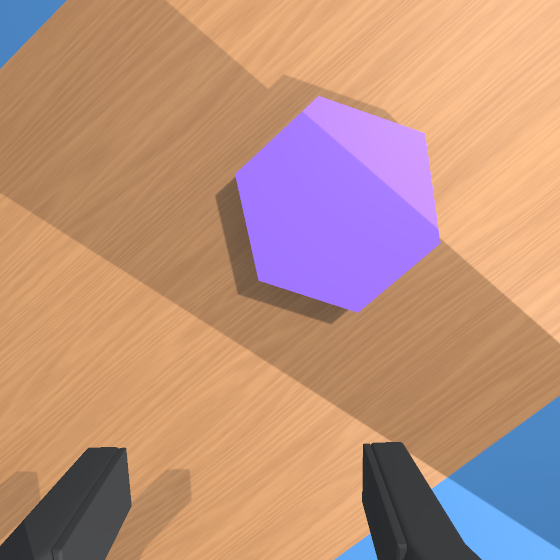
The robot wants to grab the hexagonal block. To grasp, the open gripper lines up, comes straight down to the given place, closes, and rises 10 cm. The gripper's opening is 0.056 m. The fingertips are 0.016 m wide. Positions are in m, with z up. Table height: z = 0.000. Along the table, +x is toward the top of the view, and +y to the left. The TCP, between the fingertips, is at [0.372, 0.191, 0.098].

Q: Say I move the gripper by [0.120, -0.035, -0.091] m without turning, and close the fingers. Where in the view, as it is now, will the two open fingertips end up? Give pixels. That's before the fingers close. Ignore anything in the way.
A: [277, 61] and [417, 58]

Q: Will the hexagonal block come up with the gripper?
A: No
